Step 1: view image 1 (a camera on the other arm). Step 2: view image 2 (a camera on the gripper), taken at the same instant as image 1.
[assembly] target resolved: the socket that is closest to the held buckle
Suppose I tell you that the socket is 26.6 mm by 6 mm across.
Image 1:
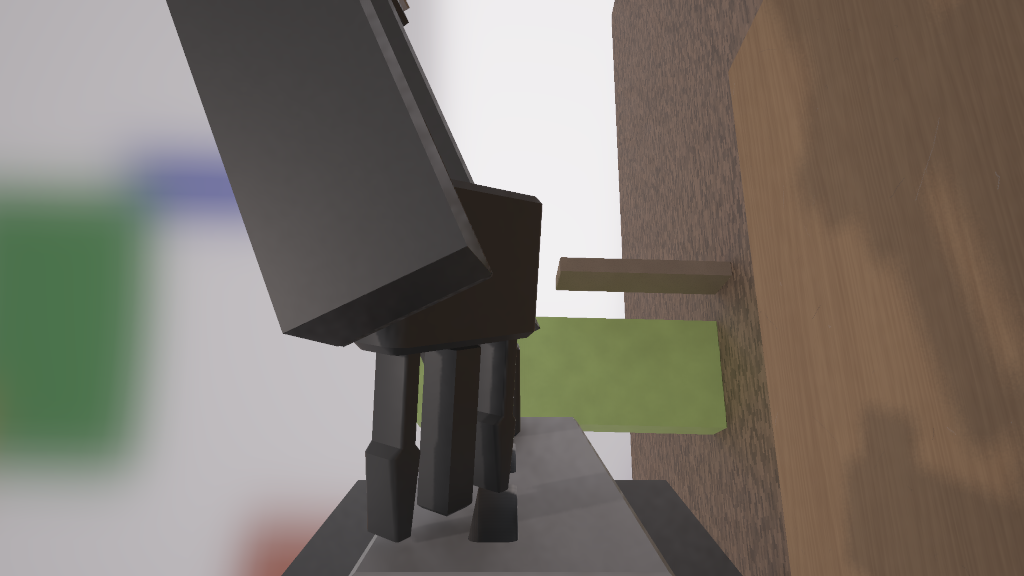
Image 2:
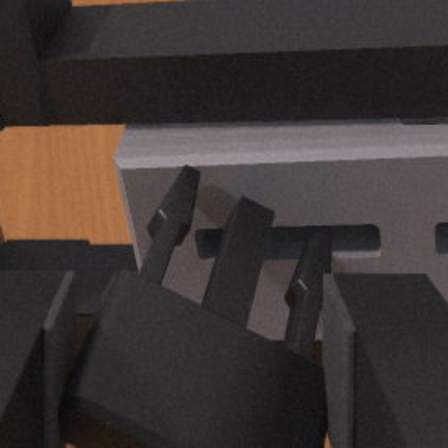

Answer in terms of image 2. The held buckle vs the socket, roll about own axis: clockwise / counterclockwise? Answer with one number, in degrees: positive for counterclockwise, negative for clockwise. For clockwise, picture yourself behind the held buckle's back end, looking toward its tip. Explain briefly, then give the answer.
Across its tip, its midline runs from [178, 175] to [325, 249]
Matched to the socket, that would run from [173, 209] to [334, 215]
So it's rolled about 33° clockwise
=> -33

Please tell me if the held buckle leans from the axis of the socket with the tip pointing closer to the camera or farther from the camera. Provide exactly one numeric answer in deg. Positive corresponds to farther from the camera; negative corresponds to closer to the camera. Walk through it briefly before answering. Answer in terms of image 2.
If it were straight, the held buckle would be seen about 39° from end-on
It's seen about 44° from end-on
Its back end leans 44 - 39 = 5° farther from the camera, so its tip points closer to the camera
=> -5

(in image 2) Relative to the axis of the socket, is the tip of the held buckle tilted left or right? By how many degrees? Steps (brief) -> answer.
Tip at [251, 212]
30 mm back along its center line: [203, 387]
If it were straight, that would be at [226, 377]
The difference has a component of 22.3 px left
At about 8.68 px/mm, that's 22.3 / 8.68 = 2.6 mm
Its back end leans asin(2.6 / 30) = 5° that way, so its tip points right
=> 5° right

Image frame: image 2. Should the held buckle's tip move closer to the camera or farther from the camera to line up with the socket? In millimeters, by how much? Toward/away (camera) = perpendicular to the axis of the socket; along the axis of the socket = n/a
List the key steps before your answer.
Image 2: tip at [251, 212], socket at [286, 243]
Image 1: tip at [444, 507], socket at [495, 508]
Let g be the gap along the axis, d the offset away from image 2's camera, and s the offset to the right in image 2
s ≈ -5.5 mm
In image 2 it looks -3.5 mm out along the axis: 0.64 g + 0.77 d + 0.02 s = -3.5
In image 1 it looks 0.2 mm out along the axis: 0.96 g - 0.07 d + 0.27 s = 0.2
Solving: g = 1.4 mm, d = -5.5 mm
=> 5.5 mm farther

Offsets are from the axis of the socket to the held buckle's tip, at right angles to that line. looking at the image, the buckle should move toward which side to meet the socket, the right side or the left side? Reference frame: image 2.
the right side

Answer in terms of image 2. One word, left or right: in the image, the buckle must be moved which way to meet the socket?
right

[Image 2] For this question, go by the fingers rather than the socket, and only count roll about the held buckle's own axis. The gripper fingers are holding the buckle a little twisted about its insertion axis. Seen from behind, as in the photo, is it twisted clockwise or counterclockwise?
Clockwise

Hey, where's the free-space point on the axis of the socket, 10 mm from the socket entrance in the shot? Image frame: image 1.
[495, 435]

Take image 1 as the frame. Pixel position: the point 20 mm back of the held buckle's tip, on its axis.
[452, 356]

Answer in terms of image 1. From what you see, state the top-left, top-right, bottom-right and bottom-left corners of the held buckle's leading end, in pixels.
[365, 530], [480, 479], [509, 488], [397, 543]

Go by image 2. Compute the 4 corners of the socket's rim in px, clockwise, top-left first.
[193, 229], [379, 223], [382, 257], [199, 261]

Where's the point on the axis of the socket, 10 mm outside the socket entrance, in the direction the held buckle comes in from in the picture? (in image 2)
[282, 291]

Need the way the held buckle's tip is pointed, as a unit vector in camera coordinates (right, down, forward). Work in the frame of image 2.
[0.24, -0.50, 0.83]

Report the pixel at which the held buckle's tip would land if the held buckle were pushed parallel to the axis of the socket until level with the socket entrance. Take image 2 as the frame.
[252, 206]

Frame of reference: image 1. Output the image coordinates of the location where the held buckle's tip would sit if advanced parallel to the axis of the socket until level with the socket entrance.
[444, 518]
